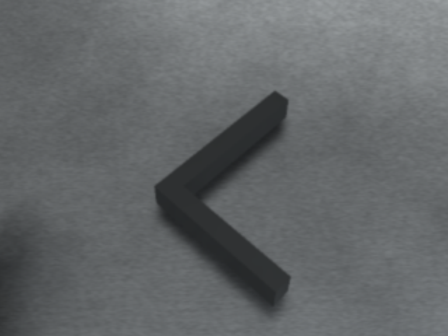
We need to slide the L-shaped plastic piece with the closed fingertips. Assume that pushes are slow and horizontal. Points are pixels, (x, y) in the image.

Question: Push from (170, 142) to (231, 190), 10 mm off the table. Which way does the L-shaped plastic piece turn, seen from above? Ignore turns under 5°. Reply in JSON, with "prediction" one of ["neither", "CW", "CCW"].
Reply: {"prediction": "neither"}
